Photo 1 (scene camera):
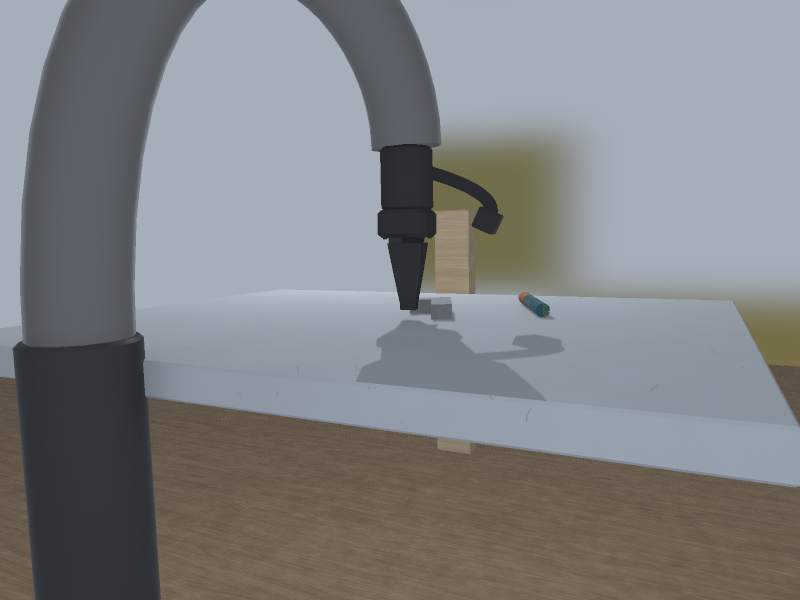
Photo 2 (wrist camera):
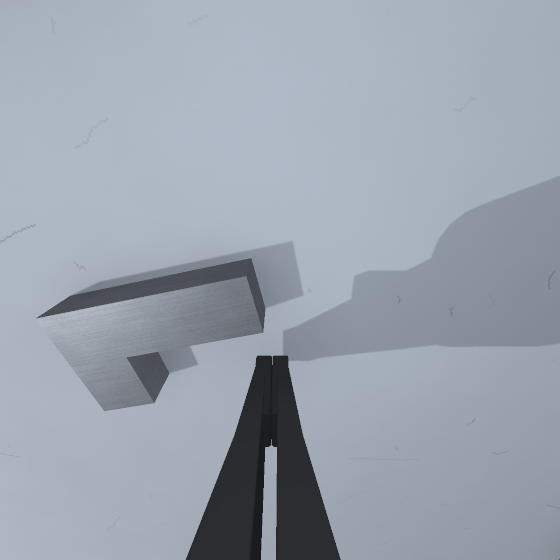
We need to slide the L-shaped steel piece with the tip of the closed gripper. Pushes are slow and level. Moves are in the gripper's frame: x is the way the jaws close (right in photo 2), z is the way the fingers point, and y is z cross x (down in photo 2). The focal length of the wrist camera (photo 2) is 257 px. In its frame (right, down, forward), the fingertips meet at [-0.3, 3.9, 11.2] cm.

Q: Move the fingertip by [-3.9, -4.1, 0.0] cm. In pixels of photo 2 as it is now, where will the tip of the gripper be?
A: [162, 287]

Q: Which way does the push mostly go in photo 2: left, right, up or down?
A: left

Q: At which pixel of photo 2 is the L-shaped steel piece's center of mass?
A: [151, 328]

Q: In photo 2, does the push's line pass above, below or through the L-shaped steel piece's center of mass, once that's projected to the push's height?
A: Above it

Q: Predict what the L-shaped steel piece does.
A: It slides, and turns counterclockwise by about 45° (seen from above).
